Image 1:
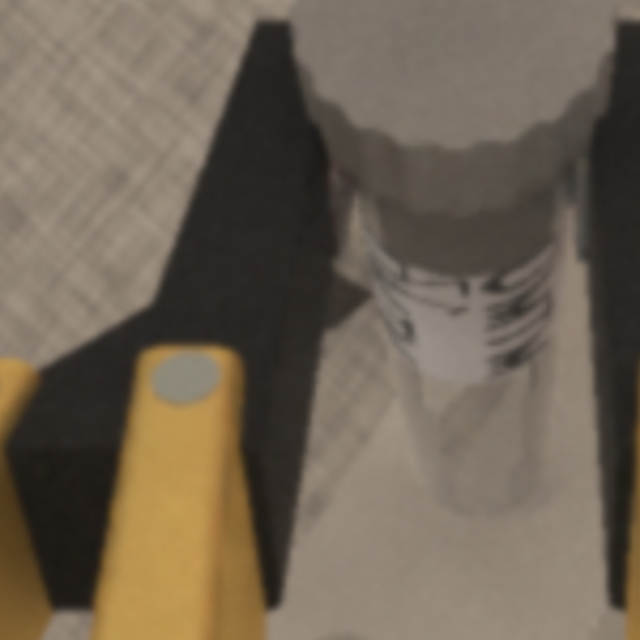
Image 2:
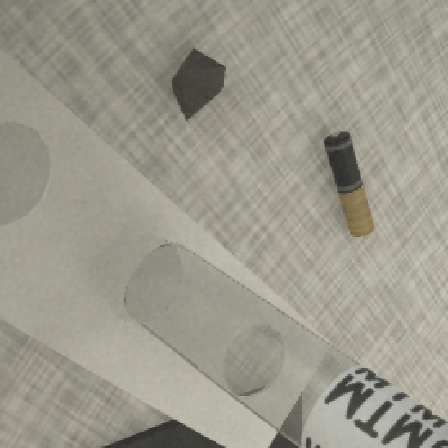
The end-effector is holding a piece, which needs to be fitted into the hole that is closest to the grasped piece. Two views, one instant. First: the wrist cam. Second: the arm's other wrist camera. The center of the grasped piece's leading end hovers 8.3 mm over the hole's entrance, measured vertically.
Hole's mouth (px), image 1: [503, 446]
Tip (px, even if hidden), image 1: [480, 448]
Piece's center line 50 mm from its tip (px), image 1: [472, 324]
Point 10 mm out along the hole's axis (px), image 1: [485, 443]
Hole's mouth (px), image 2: [144, 279]
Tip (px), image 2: [157, 281]
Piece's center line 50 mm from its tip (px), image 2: [304, 387]
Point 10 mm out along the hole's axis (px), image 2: [162, 288]
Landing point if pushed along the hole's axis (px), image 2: [142, 275]
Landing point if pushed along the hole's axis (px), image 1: [495, 451]

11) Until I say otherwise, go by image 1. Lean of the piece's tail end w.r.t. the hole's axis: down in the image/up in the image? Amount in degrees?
Up, 17°

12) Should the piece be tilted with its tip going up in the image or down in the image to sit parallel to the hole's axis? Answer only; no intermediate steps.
Up

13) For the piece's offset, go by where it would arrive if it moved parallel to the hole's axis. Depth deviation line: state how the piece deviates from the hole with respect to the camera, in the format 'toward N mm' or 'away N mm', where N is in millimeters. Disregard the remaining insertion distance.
away 1 mm

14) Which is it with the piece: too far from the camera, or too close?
Too far from the camera, 1 mm.

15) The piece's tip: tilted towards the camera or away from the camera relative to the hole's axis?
Away

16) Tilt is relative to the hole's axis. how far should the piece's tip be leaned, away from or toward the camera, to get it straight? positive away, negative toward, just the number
-13°
